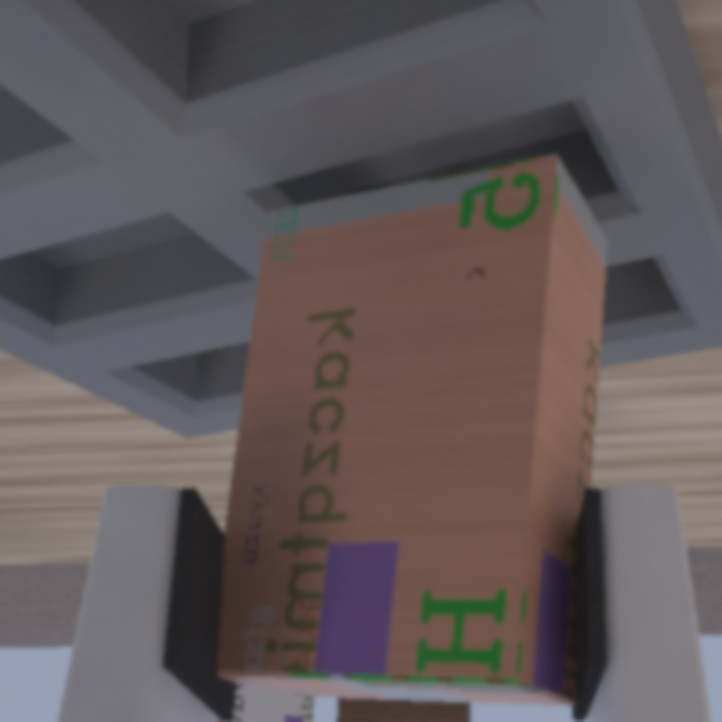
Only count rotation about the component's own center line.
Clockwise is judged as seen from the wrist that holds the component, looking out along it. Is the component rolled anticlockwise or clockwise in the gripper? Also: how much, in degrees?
anticlockwise, 24°

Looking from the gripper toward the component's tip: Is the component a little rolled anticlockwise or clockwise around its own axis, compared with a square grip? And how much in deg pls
anticlockwise, 24°

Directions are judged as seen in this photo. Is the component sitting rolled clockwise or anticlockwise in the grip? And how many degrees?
anticlockwise, 24°

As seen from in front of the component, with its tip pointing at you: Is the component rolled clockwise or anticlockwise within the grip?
clockwise
